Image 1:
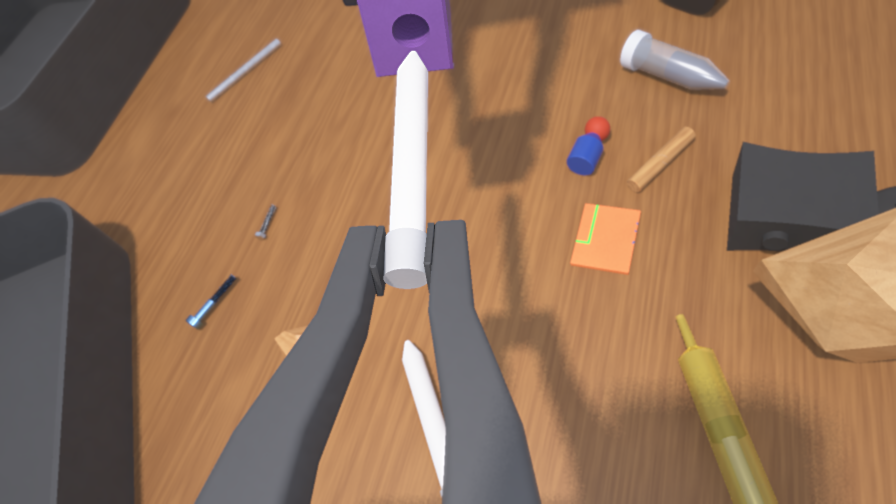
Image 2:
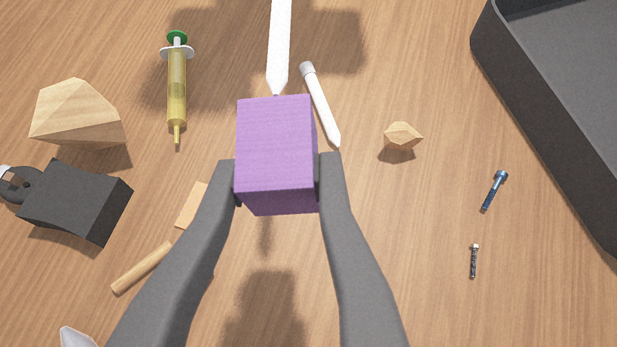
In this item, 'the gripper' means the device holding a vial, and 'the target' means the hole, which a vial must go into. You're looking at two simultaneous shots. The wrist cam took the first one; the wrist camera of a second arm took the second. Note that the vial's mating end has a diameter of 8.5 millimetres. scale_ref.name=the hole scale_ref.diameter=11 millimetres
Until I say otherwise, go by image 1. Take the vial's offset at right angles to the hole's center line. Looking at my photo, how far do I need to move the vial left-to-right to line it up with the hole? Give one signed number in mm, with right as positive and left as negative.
-0.9 mm
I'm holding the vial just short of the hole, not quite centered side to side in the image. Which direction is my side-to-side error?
Rightward.
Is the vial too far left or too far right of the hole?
right
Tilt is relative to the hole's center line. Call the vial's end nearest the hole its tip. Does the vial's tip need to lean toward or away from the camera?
It needs to lean away from the camera.
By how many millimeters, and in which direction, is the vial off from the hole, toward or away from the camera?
1.2 mm away from the camera
